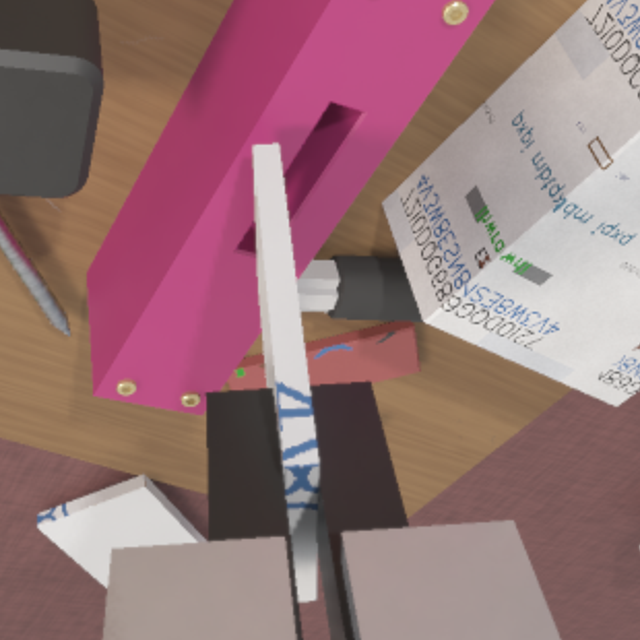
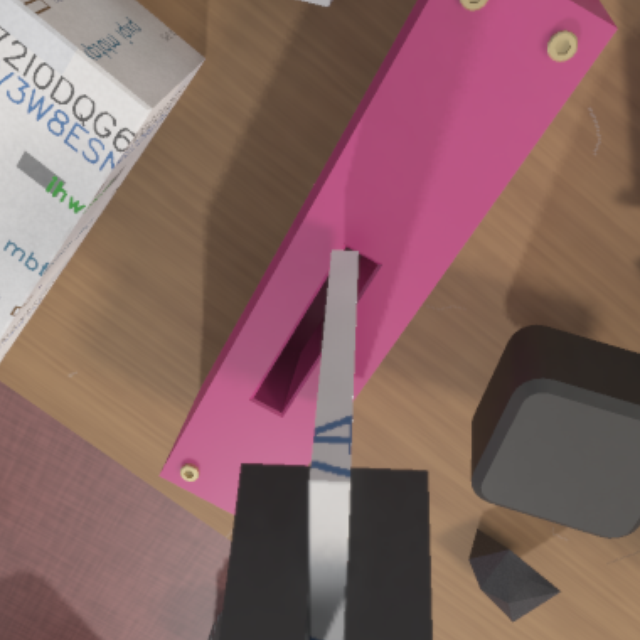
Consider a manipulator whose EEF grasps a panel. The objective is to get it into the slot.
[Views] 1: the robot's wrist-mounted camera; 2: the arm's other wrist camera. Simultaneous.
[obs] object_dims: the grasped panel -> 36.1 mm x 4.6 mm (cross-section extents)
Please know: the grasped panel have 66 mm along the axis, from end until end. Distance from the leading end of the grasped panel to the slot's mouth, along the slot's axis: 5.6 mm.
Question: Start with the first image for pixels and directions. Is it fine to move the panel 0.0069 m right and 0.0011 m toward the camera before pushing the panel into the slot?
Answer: Not yet. Tilt the panel's back end 4.9° right, pivoting on its tip. Twist it 28.3° clockwise, as seen from its back end. Then make that move, and push it straight in.
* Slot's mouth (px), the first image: x=297, y=185
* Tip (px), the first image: x=267, y=219
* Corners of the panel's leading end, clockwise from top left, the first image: x=252, y=144, x=278, y=142, x=281, y=285, x=257, y=287
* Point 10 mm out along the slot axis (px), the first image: x=307, y=222
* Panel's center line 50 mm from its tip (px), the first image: x=291, y=446
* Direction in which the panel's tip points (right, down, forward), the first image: [-0.06, -0.68, 0.73]
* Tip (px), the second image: x=342, y=342
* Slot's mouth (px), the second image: x=311, y=336
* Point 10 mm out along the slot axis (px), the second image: x=303, y=362
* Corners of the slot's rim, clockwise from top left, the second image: x=345, y=247, x=378, y=265, x=281, y=414, x=252, y=399
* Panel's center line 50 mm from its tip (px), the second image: x=332, y=516
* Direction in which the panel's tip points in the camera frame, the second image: [0.14, -0.57, 0.81]
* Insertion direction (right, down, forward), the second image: [0.23, -0.56, 0.80]
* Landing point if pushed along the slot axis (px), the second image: x=346, y=328
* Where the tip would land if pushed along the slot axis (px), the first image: x=263, y=199
